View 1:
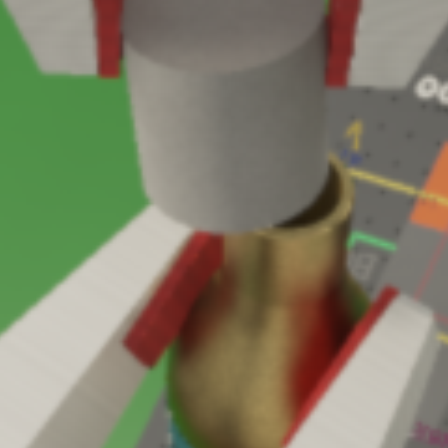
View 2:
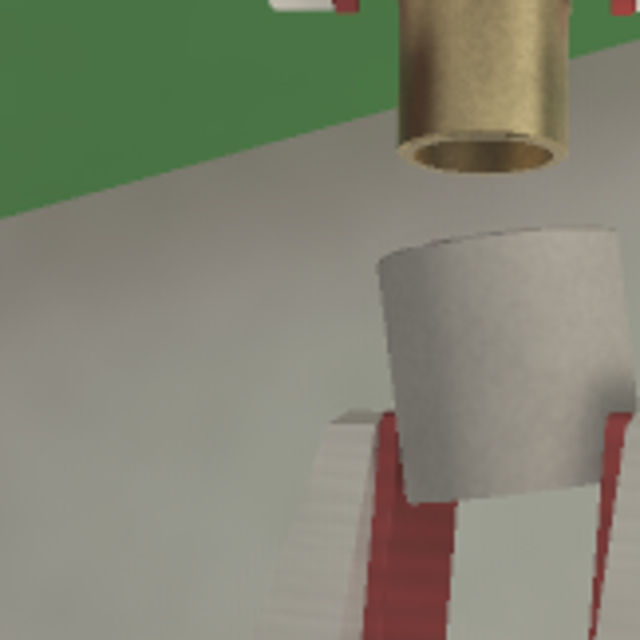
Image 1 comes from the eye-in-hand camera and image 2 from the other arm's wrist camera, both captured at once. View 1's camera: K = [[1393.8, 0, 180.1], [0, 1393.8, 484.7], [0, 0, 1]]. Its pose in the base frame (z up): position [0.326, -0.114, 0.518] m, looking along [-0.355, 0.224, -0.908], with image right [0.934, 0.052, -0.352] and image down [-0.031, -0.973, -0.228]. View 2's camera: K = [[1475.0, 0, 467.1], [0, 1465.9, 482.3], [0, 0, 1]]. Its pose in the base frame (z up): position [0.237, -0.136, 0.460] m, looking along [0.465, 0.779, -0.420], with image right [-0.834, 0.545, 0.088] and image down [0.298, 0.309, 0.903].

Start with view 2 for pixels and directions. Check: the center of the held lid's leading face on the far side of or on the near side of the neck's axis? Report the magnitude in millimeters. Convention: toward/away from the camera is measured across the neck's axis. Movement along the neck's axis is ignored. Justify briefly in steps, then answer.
View 2: leading end at x=496, y=247, neck at x=483, y=156
View 1: leading end at x=235, y=171, neck at x=289, y=187
Let g be the gap along the axis, d the offset away from view 2's camera, and s the offset to the right in view 2
s ≈ 1.1 mm
In view 2 it looks 6.8 mm out along the axis: 0.97 g + 0.24 d = 6.8
In view 1 it looks -5.5 mm across the axis (right is positive): 0.55 d - 0.84 s = -5.5
Solving: g = 9.1 mm, d = -8.3 mm
Final answer: 8.3 mm to the near side

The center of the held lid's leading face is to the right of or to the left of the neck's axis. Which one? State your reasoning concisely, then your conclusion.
Leading end at x=496, y=247, neck at x=483, y=156
Gap along the axis ≈ 9.1 mm
Pushed straight on, it lands at x=497, y=130
Its miss has a component of 14.3 px right
Scale that way ≈ 12.48 px/mm
Offset = 14.3 / 12.48 = 1.1 mm
Final answer: right

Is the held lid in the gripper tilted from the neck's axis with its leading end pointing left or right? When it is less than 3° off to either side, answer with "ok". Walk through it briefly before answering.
Leading end at x=496, y=247
10 mm back along its center line: x=512, y=375
If it were straight, that would be at x=495, y=375
The difference has a component of 16.9 px right
At about 12.96 px/mm, that's 16.9 / 12.96 = 1.3 mm
Its rear end leans asin(1.3 / 10) = 7° that way, so its leading end points left
Final answer: left

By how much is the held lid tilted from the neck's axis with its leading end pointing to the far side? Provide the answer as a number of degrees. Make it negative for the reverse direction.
-3
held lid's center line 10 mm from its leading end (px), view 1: x=228, y=89
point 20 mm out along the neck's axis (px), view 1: x=296, y=45
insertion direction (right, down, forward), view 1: [0.03, 0.50, 0.87]
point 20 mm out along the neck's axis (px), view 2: x=481, y=396
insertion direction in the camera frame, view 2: [0.01, -1.00, 0.02]
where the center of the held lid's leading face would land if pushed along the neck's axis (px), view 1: x=235, y=230
